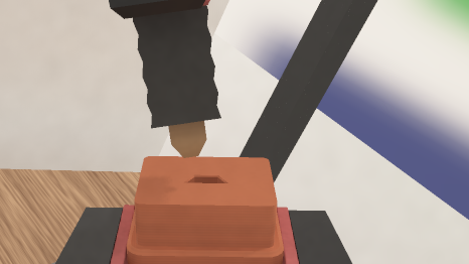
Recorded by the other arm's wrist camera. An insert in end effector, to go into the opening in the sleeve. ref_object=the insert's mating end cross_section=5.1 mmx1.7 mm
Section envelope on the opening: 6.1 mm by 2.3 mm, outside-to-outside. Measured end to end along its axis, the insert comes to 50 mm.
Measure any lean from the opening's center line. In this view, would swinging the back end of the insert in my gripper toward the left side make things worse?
Yes

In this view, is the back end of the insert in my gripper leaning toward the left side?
Yes

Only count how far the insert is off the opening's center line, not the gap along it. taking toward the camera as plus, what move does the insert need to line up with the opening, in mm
-2 mm

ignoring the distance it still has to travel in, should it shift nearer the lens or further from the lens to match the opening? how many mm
further from the lens, 2 mm

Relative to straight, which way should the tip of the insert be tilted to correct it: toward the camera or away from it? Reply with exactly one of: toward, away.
away

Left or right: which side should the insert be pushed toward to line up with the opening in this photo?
right

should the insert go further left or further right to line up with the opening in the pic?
further right
